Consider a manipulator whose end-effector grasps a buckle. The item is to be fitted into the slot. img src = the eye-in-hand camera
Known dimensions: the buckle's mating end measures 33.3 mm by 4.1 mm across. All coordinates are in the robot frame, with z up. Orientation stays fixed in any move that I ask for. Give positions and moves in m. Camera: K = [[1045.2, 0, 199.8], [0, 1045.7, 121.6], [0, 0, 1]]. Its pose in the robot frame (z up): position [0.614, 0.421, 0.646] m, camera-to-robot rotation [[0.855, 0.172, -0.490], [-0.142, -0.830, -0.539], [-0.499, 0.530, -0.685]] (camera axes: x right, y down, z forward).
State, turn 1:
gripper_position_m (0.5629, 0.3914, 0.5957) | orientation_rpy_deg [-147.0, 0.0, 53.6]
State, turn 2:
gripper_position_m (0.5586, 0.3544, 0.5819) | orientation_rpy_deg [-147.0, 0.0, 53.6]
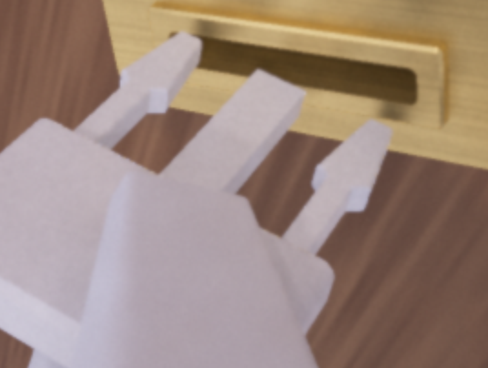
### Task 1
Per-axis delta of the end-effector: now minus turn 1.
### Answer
(-0.0043, -0.0370, -0.0138)
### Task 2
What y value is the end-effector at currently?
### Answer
0.3544
